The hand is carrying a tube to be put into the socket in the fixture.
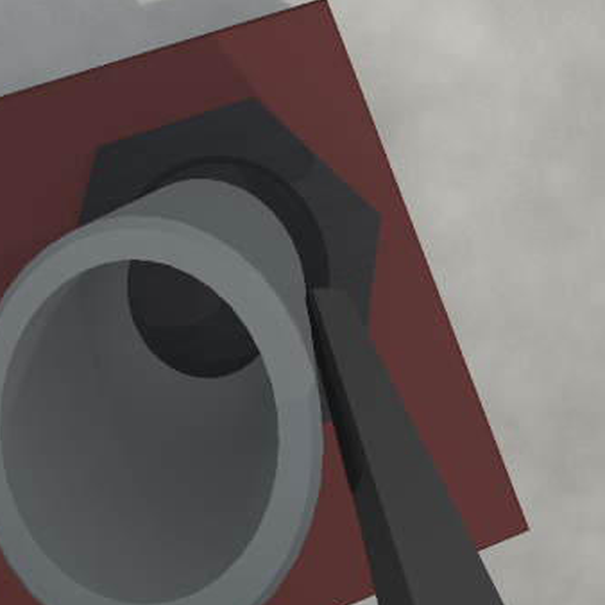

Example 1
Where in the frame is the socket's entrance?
(219, 271)
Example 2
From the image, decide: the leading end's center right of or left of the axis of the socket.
left
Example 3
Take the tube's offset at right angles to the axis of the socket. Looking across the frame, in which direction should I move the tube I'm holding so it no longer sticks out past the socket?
To the right.
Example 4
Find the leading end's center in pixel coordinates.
(202, 286)
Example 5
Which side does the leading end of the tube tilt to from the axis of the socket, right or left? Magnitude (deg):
10° right
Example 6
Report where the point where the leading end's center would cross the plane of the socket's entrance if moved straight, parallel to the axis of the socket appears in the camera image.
(200, 270)
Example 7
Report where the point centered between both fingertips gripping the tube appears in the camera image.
(167, 307)
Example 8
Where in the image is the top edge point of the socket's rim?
(218, 163)
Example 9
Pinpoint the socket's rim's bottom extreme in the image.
(221, 390)
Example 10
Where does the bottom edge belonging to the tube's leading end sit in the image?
(203, 406)
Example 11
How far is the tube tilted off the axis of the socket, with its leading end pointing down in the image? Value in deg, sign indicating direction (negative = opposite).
1
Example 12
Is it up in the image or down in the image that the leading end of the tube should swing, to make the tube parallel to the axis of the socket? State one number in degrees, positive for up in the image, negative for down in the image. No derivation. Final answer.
1
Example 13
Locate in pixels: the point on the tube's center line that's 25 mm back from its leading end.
(179, 331)
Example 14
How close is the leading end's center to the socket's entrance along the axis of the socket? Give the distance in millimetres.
Hard to tell from nearly end-on: probably 10 to 24 mm. A side view would settle it.
